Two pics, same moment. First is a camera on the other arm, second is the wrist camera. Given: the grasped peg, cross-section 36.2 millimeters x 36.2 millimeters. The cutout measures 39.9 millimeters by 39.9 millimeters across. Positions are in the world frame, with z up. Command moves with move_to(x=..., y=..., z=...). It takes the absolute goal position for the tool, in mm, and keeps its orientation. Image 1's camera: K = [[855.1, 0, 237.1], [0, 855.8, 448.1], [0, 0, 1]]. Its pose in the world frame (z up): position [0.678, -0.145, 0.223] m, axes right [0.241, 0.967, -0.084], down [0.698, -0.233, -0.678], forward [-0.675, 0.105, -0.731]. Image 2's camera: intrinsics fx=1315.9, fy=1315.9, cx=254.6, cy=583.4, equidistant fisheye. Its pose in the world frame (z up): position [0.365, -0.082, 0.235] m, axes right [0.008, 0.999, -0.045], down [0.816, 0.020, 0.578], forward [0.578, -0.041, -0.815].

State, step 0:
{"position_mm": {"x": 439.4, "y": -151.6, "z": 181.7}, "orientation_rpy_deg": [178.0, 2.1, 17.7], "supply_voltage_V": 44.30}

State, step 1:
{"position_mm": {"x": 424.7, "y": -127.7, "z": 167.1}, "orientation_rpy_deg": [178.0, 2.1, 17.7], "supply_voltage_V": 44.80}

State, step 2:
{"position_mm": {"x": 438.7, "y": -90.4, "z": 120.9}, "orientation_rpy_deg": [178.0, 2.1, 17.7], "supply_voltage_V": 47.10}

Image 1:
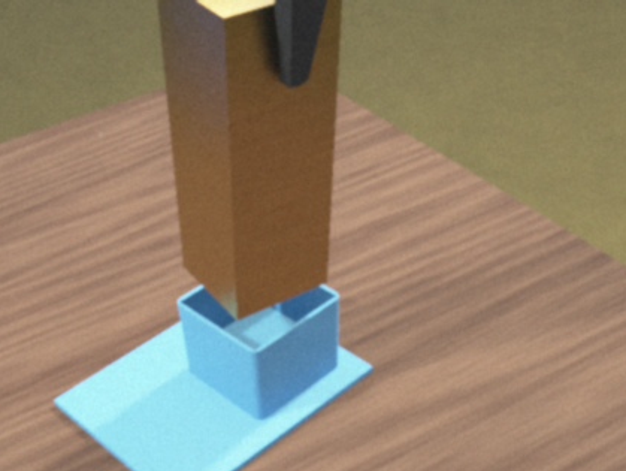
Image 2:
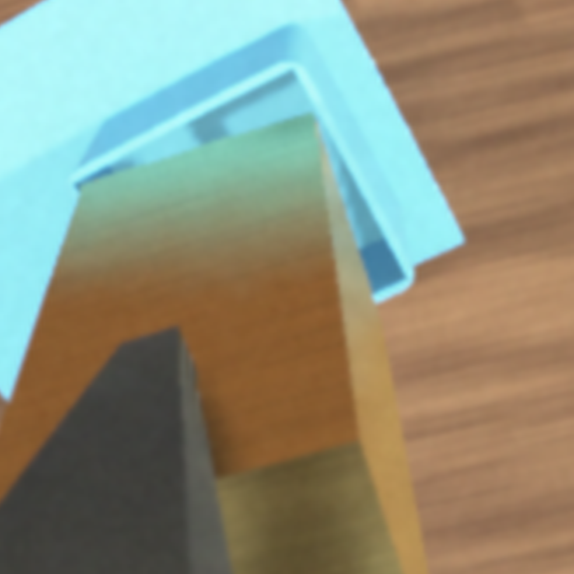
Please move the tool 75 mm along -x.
move_to(x=363.7, y=-90.4, z=120.9)
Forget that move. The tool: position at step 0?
{"x": 439.4, "y": -151.6, "z": 181.7}
